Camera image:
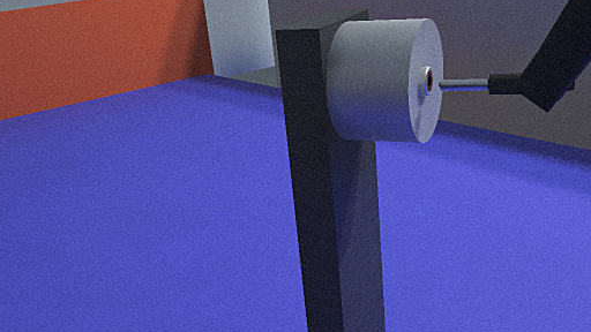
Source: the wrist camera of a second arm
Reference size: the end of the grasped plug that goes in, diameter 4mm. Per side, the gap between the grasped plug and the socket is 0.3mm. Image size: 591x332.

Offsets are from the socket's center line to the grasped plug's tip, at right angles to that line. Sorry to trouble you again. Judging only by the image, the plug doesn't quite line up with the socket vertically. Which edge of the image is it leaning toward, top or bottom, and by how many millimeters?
Bottom, 1.5 mm

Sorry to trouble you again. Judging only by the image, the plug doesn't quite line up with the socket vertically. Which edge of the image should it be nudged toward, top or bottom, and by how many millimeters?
Top, 1.5 mm

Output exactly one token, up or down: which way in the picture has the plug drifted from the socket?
down

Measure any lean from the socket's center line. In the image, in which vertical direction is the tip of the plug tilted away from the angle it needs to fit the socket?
Down

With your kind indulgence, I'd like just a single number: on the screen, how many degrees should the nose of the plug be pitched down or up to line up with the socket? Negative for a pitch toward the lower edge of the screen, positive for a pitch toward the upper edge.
+2°

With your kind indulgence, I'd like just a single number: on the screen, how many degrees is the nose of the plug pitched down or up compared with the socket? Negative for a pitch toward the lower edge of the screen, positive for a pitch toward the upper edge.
-2°

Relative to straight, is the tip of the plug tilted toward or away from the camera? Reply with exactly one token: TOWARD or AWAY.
TOWARD
